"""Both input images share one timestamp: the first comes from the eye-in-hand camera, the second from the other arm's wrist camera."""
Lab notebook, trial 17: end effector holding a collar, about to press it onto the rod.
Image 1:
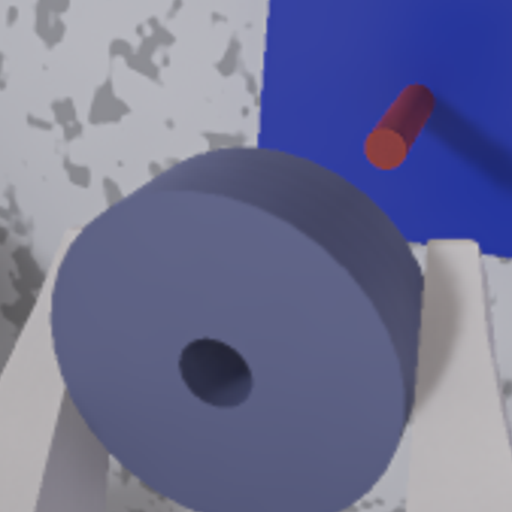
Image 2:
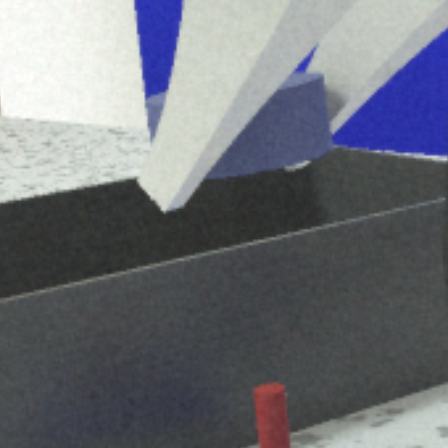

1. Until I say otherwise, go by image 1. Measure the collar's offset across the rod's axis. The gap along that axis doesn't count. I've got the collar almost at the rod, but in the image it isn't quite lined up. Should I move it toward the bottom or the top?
top
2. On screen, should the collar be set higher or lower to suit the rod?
higher
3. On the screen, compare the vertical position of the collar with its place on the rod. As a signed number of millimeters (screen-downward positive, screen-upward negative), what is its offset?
+2.3 mm
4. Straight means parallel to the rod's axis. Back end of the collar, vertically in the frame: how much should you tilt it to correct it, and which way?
2°, down
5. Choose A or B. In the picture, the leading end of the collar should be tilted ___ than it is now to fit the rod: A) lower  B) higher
B
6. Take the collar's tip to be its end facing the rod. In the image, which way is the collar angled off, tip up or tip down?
Tip down
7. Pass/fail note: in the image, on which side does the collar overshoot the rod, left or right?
Left
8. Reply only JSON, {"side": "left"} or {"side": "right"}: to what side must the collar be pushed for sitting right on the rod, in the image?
{"side": "right"}
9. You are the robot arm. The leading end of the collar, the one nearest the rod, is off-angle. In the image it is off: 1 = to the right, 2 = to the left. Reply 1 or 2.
1
